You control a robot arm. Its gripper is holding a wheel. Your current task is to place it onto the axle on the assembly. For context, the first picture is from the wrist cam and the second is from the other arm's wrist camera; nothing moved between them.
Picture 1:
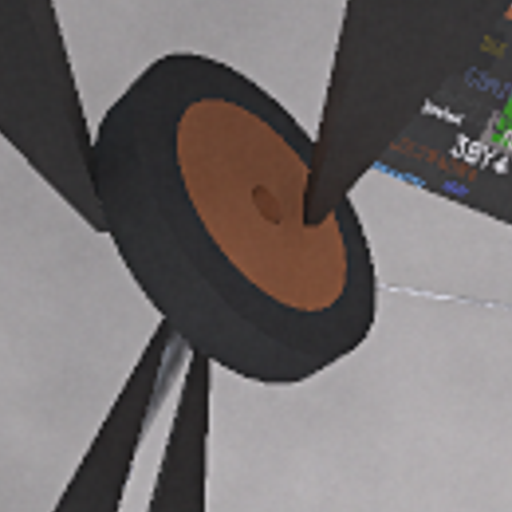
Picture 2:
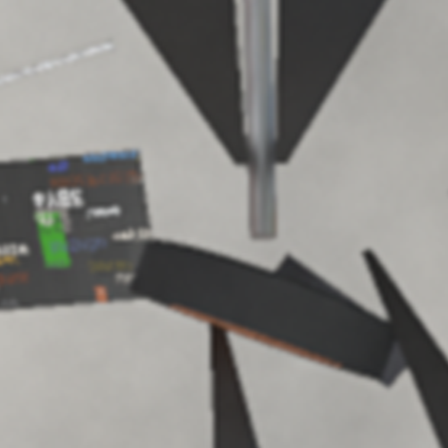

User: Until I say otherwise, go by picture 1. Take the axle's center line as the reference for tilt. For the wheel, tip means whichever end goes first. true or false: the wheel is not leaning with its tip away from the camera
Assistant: true

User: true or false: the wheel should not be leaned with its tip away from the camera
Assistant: false

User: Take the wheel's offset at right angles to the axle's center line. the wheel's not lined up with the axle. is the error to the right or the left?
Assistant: to the left

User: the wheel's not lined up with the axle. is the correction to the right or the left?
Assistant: to the right

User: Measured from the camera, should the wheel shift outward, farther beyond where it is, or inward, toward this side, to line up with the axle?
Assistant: Outward

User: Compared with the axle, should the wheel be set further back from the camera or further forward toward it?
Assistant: Further back

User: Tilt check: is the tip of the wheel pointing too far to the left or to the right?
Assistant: left

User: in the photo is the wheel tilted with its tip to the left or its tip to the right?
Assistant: left
